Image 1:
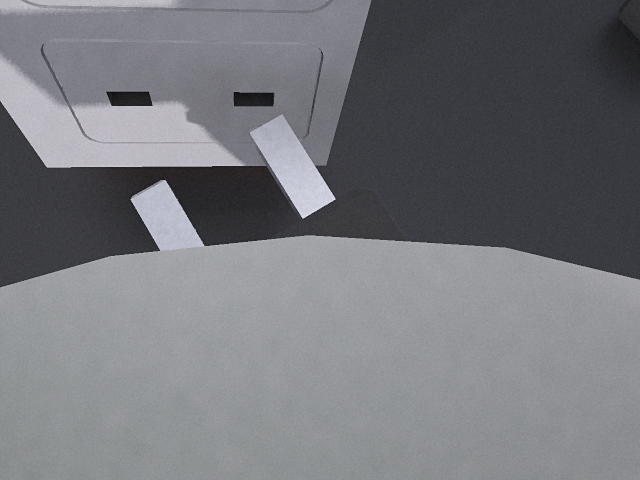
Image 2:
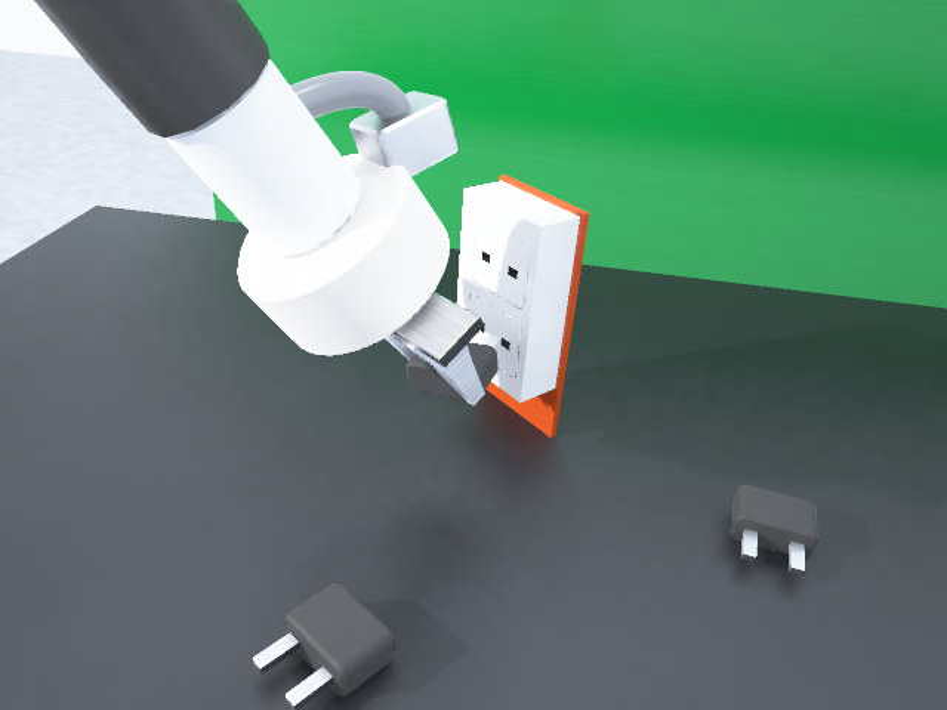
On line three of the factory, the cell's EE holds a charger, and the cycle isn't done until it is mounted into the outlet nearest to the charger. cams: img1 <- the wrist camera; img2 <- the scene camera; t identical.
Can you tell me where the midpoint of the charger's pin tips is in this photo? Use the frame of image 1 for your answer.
(207, 157)

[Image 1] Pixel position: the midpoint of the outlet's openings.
(192, 99)

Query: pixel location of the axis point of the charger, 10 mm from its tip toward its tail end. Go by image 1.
(238, 207)

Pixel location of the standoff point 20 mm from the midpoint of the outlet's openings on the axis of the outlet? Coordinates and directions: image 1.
(192, 202)

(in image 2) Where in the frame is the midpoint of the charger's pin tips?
(476, 335)

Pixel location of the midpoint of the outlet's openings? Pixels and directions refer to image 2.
(492, 335)

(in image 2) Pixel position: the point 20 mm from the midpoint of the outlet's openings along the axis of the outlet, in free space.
(464, 345)

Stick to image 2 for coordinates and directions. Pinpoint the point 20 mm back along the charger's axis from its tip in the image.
(462, 355)

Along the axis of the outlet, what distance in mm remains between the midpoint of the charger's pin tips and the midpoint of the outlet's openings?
14.1 mm

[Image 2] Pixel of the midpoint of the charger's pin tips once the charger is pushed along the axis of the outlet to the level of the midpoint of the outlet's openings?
(496, 328)

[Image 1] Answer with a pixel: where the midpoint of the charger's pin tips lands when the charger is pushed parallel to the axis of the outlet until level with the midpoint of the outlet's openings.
(207, 82)

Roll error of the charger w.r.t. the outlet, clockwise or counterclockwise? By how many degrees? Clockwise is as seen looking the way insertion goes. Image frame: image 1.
6° counterclockwise

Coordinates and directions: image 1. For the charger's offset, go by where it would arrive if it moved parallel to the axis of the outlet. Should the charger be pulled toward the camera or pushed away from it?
pushed

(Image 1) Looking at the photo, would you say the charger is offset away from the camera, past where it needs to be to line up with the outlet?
No

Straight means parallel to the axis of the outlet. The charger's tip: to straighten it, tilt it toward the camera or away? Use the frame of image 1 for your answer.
Away, by 4°.

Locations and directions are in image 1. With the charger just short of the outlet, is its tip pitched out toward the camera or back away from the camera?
Out toward the camera

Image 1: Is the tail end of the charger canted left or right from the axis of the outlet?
Right

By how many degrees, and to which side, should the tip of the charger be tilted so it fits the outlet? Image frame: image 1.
30° to the right

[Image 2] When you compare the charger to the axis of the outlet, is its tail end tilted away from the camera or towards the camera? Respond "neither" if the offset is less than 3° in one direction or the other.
Towards

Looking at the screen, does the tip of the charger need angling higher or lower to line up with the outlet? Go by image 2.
Lower

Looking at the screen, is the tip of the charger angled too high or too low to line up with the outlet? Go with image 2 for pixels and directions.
Too high
